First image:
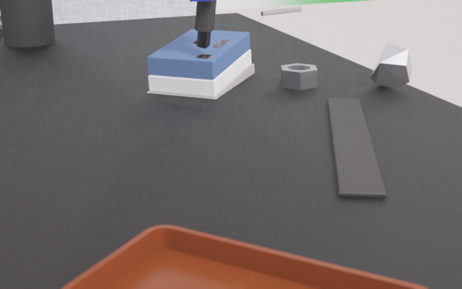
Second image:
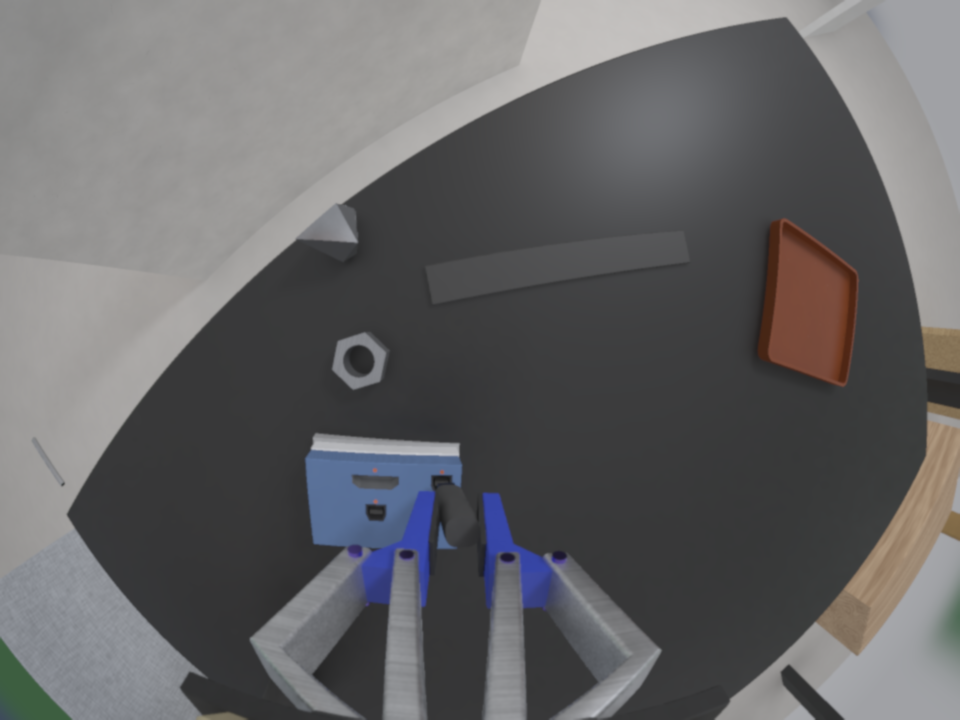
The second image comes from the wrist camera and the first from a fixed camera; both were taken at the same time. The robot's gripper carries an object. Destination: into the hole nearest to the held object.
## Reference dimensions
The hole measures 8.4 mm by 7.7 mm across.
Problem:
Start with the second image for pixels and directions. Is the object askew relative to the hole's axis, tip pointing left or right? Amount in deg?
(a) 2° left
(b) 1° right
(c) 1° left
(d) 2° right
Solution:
a
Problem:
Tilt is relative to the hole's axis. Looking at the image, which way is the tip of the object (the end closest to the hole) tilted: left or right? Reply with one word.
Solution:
left
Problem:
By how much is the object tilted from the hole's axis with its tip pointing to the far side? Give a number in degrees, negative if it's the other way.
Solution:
9
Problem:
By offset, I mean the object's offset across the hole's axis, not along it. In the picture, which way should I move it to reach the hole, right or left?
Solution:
left
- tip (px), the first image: (202, 46)
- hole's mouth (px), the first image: (203, 56)
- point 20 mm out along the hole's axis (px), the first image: (201, 28)
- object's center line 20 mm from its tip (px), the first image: (205, 18)
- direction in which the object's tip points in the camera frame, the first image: [-0.10, 0.88, 0.46]
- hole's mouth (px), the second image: (441, 484)
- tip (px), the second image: (445, 489)
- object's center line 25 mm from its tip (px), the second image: (452, 506)
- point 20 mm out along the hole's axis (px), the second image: (445, 502)
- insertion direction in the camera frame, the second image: [-0.19, -0.11, 0.98]
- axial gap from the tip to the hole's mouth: 7.7 mm
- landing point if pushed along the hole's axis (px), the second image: (444, 483)
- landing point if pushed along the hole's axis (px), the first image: (203, 56)
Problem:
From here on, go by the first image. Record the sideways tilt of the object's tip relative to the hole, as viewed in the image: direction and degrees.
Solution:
Left, 8°
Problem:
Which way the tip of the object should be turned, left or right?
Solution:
It should be turned to the right.
